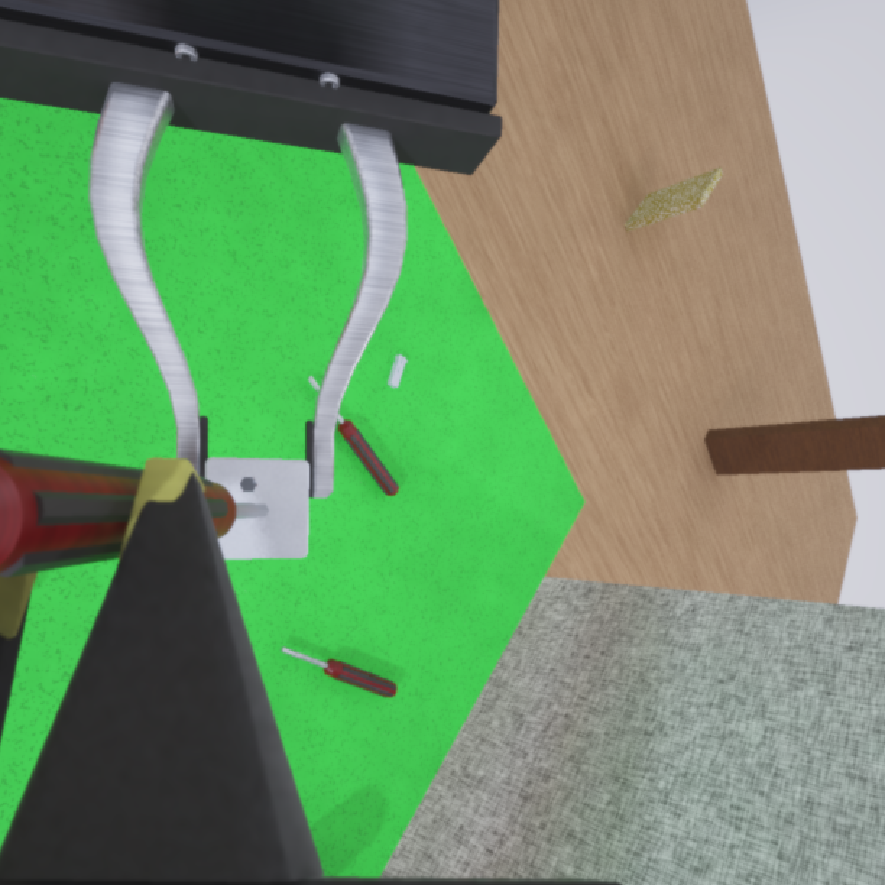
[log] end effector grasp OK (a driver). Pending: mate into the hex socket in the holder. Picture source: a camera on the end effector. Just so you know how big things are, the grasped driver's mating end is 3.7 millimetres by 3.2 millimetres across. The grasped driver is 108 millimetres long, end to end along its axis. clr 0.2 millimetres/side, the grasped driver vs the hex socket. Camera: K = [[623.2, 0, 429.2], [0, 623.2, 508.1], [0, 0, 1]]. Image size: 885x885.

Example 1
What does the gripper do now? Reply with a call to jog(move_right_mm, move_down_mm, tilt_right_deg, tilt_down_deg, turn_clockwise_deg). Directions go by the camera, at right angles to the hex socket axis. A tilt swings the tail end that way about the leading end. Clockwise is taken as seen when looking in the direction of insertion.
jog(-3.3, -6.6, 16, 3, 0)
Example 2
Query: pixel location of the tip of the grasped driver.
x=262, y=510
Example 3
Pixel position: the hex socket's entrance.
x=248, y=484
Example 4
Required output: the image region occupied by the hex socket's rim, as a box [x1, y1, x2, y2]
[240, 477, 256, 491]
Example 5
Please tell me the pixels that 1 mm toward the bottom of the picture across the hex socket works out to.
3.9
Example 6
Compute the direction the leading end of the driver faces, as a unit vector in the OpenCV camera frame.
[-0.01, 0.00, 1.00]
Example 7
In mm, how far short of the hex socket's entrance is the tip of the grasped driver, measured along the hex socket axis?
Can't tell exactly when looking along the axis: roughly 0 to 5 mm. A look from the side would help.
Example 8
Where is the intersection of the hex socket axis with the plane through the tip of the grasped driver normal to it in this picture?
x=248, y=484
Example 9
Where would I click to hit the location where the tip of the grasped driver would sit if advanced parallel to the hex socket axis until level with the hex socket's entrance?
x=262, y=510
